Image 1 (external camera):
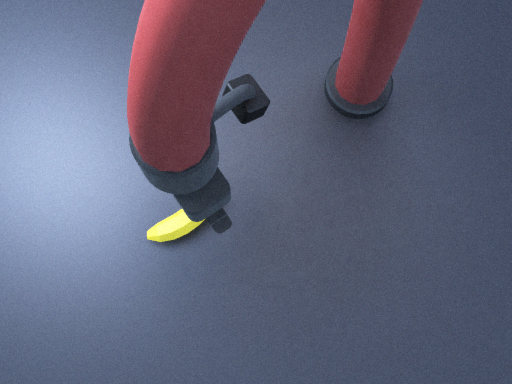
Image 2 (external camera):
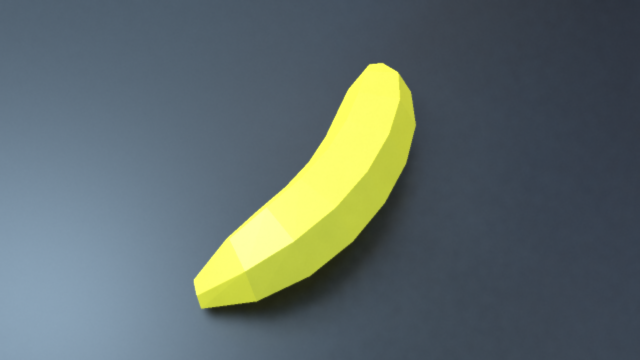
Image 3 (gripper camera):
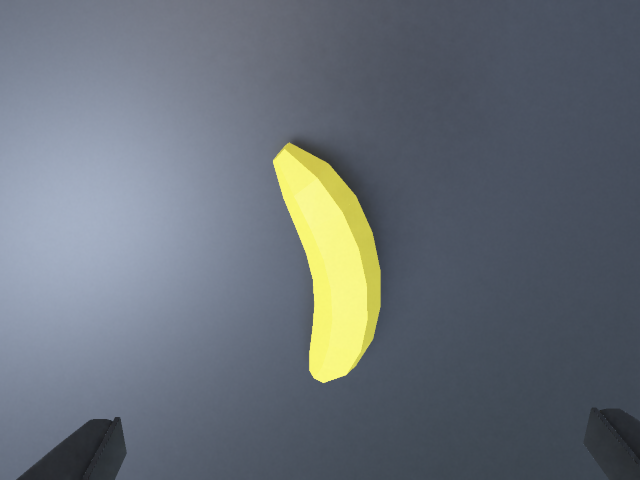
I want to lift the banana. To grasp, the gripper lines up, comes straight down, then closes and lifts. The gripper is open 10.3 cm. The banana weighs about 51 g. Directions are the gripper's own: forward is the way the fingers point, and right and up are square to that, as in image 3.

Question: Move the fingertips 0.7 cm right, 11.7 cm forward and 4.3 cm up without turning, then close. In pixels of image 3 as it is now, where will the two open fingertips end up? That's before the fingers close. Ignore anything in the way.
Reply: [225, 149] and [473, 146]

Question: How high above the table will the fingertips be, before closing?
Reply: 0.9 cm

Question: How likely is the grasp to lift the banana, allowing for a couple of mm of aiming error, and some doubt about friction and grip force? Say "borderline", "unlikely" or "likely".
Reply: unlikely

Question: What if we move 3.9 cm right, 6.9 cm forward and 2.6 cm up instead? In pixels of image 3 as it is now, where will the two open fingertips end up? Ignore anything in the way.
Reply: [303, 222] and [607, 218]

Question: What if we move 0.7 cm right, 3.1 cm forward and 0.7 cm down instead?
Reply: [188, 375] and [548, 368]
